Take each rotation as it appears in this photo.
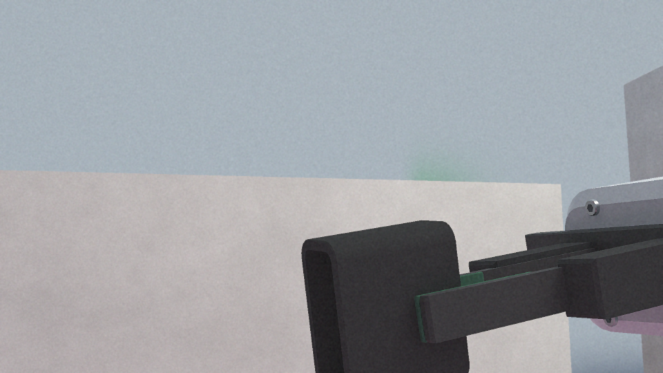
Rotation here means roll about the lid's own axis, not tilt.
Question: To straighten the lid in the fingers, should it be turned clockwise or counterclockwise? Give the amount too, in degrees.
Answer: Counterclockwise, 5°
